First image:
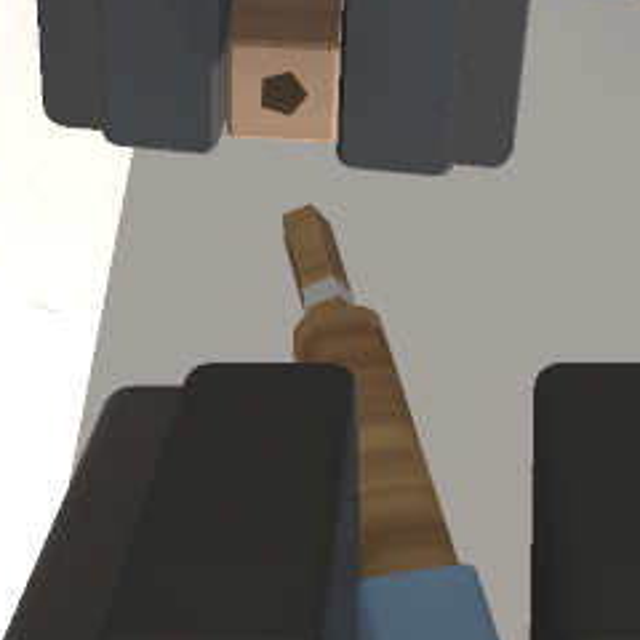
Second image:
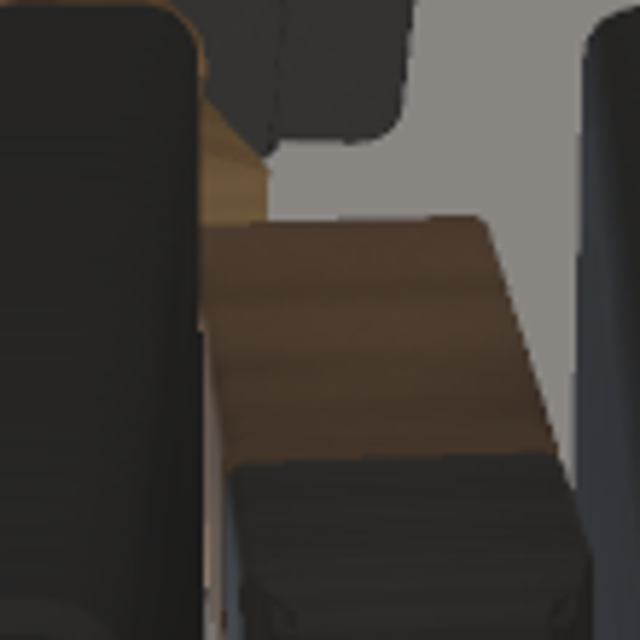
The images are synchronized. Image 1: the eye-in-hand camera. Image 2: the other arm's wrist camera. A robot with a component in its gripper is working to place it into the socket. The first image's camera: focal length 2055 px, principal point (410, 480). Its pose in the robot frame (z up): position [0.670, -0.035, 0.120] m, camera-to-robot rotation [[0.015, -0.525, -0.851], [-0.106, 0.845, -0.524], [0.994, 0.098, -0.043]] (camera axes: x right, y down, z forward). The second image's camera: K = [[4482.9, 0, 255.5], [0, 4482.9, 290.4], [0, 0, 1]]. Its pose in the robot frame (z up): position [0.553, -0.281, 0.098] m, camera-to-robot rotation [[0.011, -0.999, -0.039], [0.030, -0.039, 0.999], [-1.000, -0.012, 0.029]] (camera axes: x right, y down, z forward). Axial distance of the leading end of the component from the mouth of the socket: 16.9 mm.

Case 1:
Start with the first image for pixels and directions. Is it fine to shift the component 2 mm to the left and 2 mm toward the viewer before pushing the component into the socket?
No. Tilt the component's back end 12° to the left and 3° toward the viewer, pivoting on its leading end. Turn it 4° clockwise, as seen from its back end. Then make that move, and guide it straight in.
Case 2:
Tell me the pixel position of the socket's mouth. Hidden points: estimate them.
(282, 93)
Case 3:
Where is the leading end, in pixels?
(303, 223)
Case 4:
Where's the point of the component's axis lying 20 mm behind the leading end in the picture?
(352, 390)
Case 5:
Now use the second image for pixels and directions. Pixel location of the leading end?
(224, 204)
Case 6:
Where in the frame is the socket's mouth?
(337, 350)
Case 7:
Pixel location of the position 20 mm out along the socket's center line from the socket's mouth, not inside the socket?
(285, 112)
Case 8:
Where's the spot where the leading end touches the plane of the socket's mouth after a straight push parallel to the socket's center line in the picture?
(261, 415)
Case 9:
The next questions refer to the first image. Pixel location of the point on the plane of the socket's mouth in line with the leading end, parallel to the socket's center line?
(310, 117)
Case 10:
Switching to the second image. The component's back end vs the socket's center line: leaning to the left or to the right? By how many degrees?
12° left
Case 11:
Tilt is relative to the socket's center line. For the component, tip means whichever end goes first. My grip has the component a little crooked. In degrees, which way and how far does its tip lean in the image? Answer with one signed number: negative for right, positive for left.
-12°
